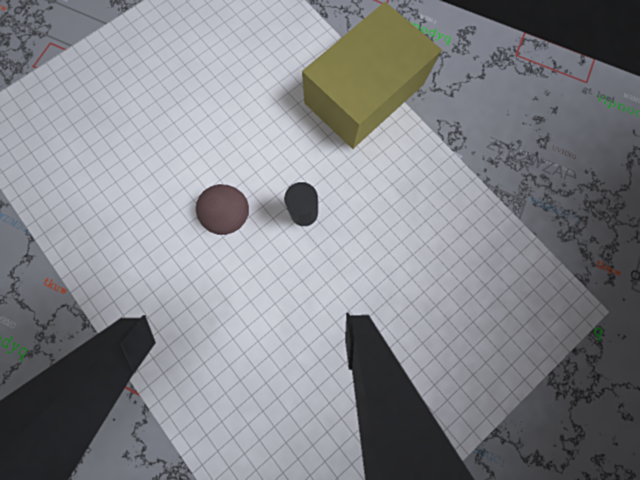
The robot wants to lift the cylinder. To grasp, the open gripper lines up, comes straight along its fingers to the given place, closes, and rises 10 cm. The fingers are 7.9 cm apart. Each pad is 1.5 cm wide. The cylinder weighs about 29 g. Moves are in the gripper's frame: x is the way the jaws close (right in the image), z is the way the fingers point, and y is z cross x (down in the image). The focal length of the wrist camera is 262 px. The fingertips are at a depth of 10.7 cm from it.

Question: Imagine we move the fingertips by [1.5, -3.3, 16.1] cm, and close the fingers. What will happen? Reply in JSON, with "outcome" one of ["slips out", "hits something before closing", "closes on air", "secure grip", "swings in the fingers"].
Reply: {"outcome": "slips out"}

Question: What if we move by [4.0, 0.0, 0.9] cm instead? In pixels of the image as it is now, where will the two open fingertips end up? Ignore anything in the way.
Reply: [254, 311] and [433, 309]

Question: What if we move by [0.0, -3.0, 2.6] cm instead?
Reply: [165, 235] and [342, 233]

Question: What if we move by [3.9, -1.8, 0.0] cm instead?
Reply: [241, 290] and [450, 288]

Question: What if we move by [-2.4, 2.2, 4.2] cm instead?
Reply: [161, 304] and [296, 303]

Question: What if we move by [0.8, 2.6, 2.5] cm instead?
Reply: [207, 330] and [354, 328]

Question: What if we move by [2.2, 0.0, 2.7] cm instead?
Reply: [225, 288] and [383, 287]

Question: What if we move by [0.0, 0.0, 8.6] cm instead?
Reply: [221, 238] and [333, 236]
